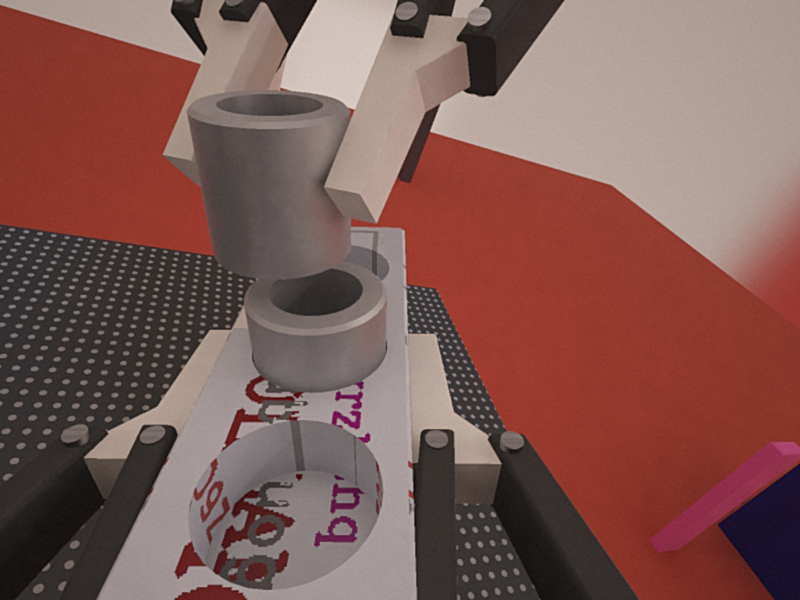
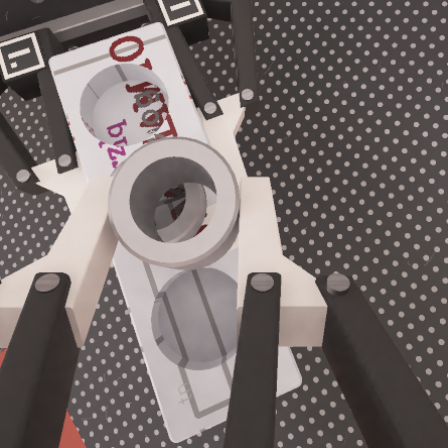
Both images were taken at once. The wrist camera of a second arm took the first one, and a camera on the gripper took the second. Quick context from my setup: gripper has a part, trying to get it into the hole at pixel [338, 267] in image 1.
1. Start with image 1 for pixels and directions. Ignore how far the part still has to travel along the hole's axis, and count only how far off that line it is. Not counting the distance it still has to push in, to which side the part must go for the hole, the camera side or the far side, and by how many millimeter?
To the far side, 27 mm.
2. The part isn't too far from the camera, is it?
No, it isn't.
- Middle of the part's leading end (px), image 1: (284, 245)
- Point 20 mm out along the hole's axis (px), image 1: (335, 207)
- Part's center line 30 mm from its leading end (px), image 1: (271, 113)
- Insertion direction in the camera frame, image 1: [-0.03, 0.84, 0.54]
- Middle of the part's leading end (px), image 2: (189, 216)
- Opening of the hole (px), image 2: (200, 317)
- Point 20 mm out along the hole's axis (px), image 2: (195, 322)
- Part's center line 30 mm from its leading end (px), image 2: (174, 200)
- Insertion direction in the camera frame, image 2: [-0.05, 0.26, 0.96]
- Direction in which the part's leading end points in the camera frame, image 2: [-0.02, 0.27, 0.96]
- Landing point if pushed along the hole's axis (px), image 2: (194, 224)
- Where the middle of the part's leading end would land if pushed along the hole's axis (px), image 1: (292, 319)
